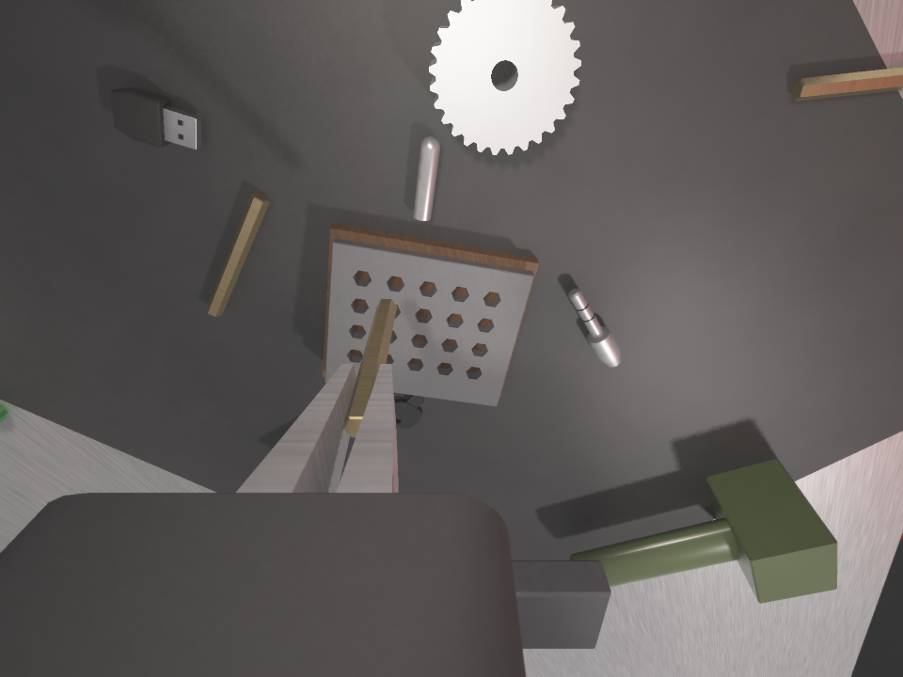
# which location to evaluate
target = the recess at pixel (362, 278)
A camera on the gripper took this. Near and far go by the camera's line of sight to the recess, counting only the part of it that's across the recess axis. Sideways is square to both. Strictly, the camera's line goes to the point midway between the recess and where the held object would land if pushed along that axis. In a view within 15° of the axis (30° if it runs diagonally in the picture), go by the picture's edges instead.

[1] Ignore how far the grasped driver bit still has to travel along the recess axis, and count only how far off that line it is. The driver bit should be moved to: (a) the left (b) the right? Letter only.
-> a

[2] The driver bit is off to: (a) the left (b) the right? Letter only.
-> b

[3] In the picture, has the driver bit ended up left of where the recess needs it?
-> No

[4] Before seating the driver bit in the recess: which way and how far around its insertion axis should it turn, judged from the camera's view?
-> clockwise 10°

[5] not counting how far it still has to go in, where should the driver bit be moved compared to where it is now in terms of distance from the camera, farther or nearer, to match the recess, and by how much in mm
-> farther, 6.8 mm

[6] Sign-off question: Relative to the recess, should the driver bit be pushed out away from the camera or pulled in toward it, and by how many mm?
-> Out away from the camera, 6.8 mm

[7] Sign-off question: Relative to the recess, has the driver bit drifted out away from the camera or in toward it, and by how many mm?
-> In toward the camera, 6.8 mm
